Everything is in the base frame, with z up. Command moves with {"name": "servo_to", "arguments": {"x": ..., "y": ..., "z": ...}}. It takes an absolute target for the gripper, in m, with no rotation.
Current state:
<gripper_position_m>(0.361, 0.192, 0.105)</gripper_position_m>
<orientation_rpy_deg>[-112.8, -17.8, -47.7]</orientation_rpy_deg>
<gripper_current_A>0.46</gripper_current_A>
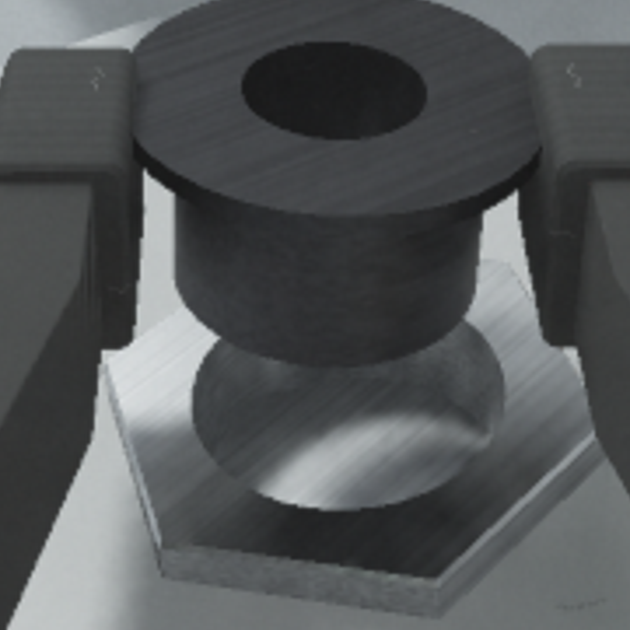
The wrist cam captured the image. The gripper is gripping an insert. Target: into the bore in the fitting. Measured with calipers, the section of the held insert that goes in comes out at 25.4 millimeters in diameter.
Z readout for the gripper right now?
0.105
